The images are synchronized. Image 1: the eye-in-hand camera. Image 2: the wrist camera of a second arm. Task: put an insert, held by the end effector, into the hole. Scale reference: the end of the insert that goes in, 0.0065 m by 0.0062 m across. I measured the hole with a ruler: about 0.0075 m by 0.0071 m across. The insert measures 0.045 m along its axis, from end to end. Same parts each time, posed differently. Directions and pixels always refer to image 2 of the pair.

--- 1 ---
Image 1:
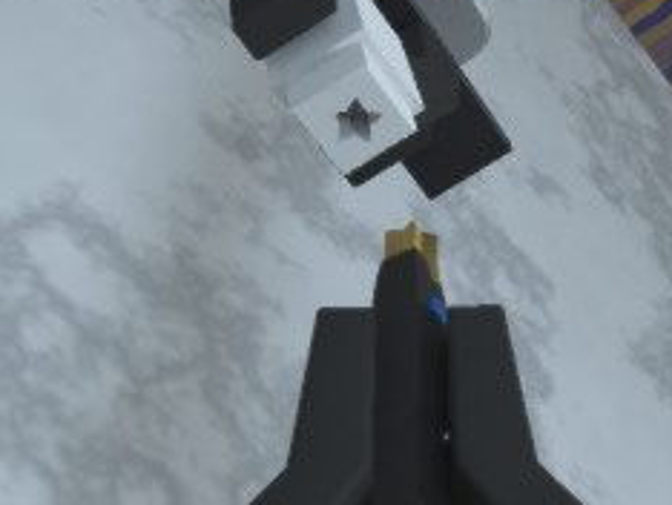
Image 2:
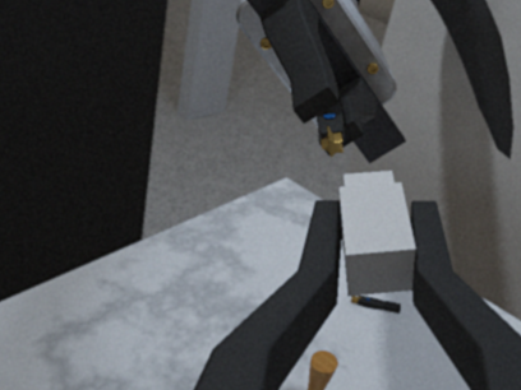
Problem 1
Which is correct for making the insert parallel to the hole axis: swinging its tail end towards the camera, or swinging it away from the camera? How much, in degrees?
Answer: Towards, 11°

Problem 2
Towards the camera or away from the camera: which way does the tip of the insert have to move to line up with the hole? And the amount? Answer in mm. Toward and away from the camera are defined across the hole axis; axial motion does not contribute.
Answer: Away, 0.7 mm

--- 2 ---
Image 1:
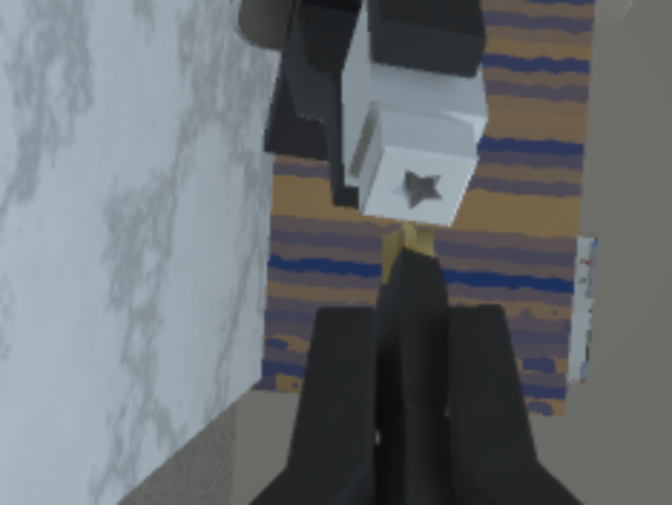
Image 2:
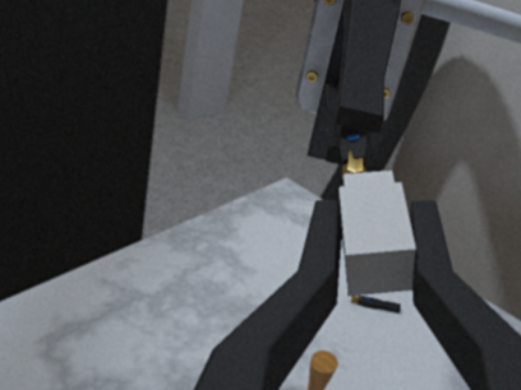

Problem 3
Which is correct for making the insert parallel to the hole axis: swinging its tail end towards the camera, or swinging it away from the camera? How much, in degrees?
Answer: Towards, 5°

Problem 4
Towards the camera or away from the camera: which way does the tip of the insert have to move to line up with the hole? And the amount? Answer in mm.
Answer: Towards, 0.3 mm

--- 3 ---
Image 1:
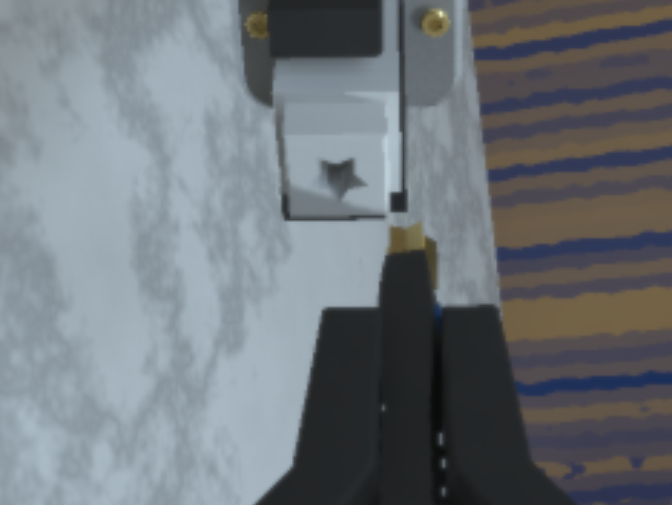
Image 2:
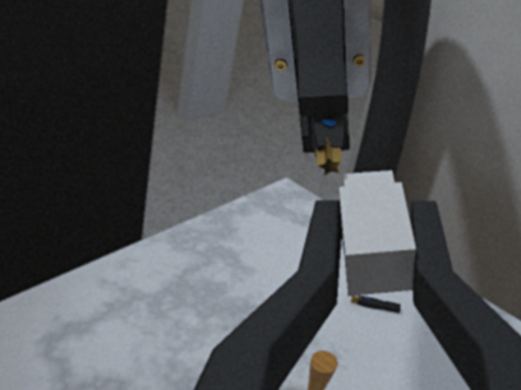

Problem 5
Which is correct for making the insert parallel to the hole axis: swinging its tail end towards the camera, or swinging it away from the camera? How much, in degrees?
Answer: 0°

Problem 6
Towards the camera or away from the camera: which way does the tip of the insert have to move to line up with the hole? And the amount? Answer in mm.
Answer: Away, 9.1 mm
